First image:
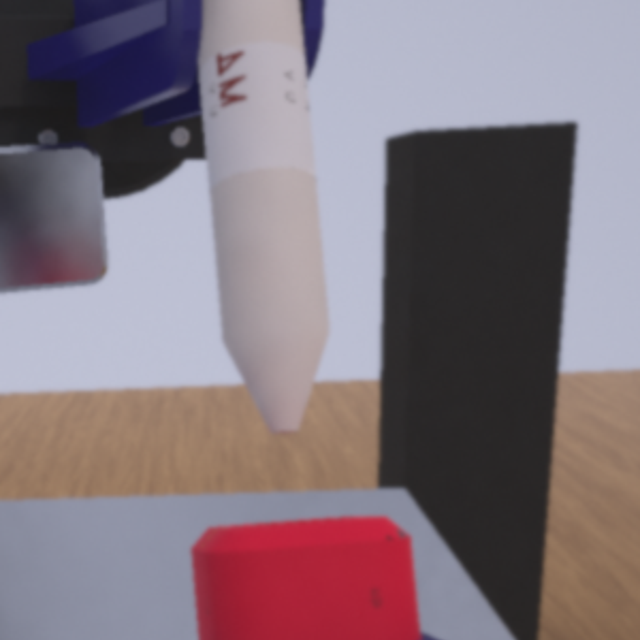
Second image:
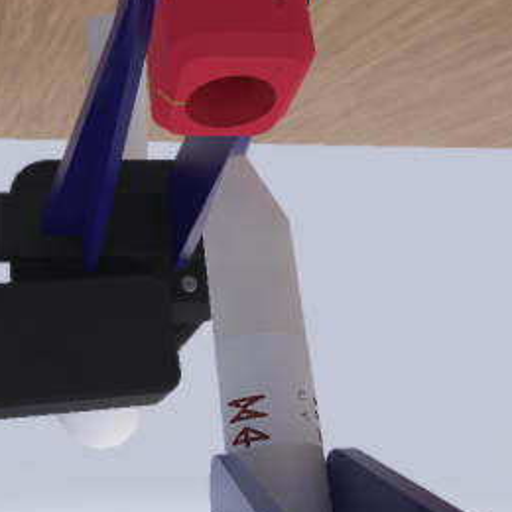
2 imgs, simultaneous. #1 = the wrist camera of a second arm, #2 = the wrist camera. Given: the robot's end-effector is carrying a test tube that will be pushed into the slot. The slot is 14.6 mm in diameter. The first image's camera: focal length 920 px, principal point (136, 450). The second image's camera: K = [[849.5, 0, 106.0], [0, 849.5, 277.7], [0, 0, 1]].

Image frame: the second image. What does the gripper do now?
It's lined up and straight, so slide it straight in.
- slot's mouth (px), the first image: (294, 521)
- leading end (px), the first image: (284, 432)
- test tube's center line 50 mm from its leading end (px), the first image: (248, 30)
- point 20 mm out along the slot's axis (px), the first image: (279, 355)
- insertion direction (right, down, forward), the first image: [0.08, 0.99, -0.07]
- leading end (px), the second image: (237, 160)
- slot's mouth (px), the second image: (230, 103)
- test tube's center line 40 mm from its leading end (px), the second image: (269, 416)
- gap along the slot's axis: 10.8 mm
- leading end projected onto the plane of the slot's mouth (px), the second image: (230, 101)
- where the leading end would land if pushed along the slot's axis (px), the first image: (292, 521)
